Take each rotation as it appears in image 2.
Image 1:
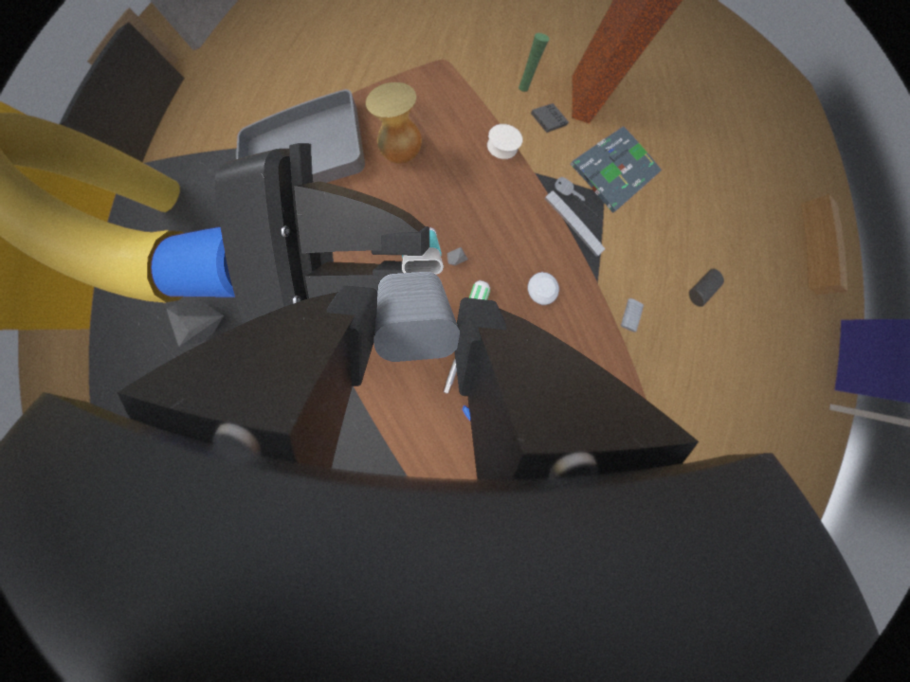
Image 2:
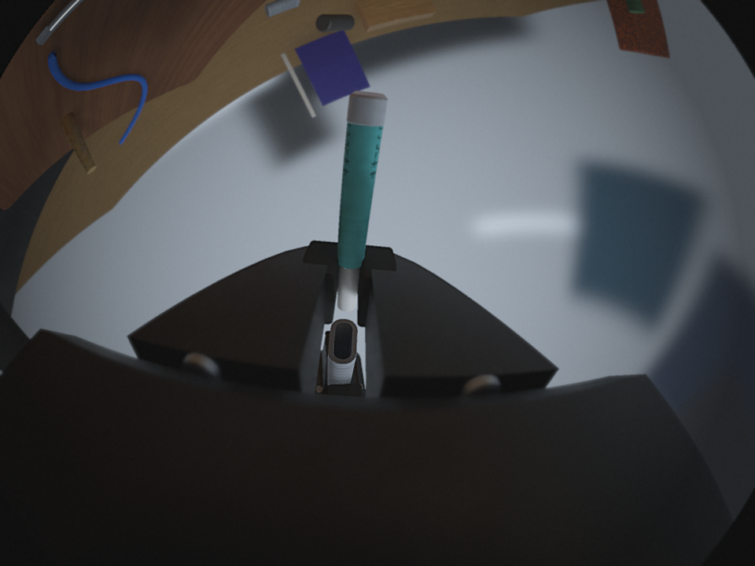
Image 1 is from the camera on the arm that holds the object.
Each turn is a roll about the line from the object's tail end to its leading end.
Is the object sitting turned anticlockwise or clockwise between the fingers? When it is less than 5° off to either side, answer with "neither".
clockwise
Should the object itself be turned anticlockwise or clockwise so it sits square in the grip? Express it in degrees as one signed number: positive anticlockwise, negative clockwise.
+8
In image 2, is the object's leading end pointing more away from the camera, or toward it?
toward
